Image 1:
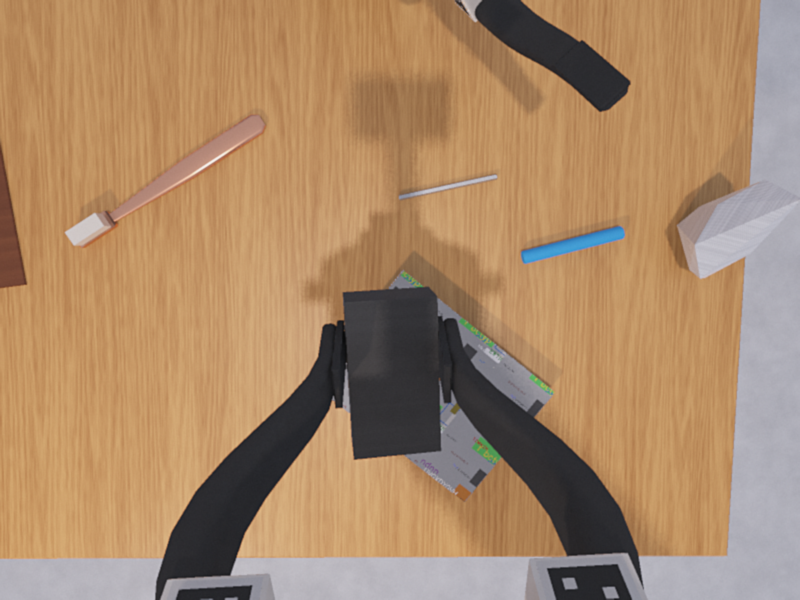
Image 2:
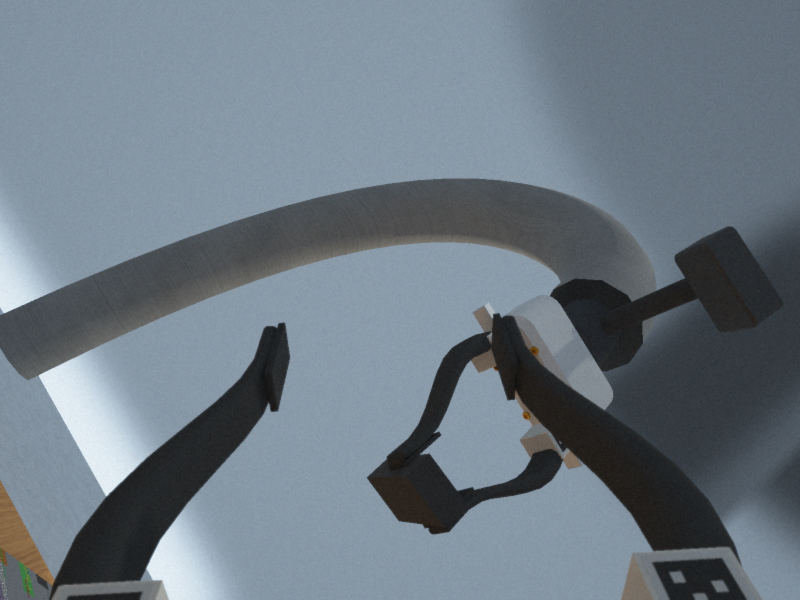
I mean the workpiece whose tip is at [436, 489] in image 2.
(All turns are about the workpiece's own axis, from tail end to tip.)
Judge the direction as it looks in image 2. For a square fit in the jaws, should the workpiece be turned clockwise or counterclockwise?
clockwise
